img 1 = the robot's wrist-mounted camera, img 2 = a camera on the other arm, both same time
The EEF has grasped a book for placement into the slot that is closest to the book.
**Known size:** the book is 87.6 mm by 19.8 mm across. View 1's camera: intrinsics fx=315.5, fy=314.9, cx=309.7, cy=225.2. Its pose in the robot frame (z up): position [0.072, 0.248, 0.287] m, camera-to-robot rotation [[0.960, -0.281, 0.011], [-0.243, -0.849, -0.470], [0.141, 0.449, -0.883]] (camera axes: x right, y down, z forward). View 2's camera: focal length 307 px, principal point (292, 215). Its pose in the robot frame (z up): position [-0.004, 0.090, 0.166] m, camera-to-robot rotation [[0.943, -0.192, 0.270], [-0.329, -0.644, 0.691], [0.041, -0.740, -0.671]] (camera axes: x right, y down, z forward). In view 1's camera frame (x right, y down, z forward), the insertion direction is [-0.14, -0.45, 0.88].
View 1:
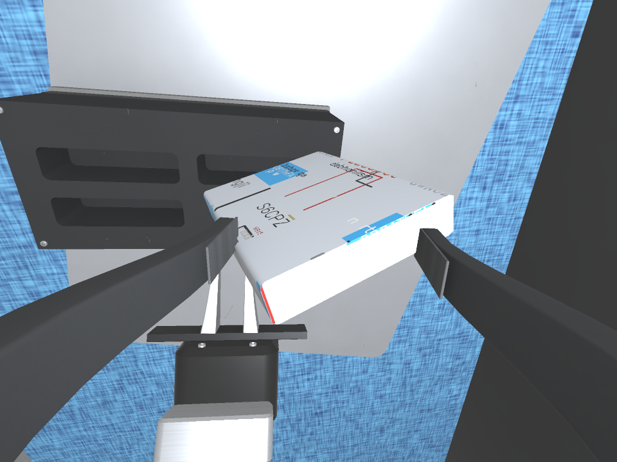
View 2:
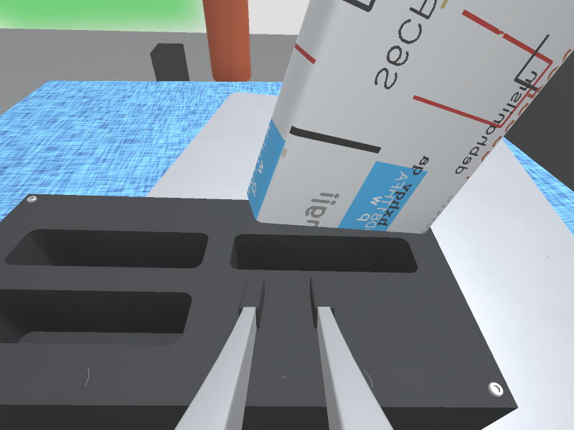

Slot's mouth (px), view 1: (259, 171)
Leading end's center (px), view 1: (269, 183)
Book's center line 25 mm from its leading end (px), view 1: (282, 192)
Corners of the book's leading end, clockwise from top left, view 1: (202, 192), (320, 150), (325, 175), (213, 219)
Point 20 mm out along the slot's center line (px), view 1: (259, 180)
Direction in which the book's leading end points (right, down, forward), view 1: [-0.44, -0.35, 0.83]
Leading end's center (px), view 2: (344, 214)
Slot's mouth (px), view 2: (323, 252)
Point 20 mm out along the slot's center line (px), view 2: (328, 223)
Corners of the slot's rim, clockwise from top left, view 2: (235, 233), (406, 237), (420, 273), (228, 269)
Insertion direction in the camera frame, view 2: [-0.04, 0.74, 0.67]
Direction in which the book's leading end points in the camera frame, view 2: [-0.34, 0.75, 0.56]
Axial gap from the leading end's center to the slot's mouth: 26.2 mm
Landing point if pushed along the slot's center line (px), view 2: (336, 252)
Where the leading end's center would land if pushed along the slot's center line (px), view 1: (268, 172)

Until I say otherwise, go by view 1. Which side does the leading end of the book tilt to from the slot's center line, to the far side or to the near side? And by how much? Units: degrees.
Far side, 4°

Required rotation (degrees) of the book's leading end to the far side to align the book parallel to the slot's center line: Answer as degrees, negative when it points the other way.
-4

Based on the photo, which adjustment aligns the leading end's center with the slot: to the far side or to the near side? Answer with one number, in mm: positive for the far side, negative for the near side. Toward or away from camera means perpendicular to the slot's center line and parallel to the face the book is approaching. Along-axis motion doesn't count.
-0.4

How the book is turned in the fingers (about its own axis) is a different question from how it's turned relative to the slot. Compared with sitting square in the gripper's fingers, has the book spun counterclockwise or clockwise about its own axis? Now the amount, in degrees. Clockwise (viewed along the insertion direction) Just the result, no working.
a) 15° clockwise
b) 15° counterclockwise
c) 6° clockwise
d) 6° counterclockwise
b

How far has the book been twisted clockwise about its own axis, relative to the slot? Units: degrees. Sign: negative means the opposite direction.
-17

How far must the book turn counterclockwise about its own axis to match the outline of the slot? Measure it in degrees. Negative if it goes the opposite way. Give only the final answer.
-17

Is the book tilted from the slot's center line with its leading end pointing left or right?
Left

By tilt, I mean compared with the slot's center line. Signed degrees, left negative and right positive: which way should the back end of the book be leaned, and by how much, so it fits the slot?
-18°
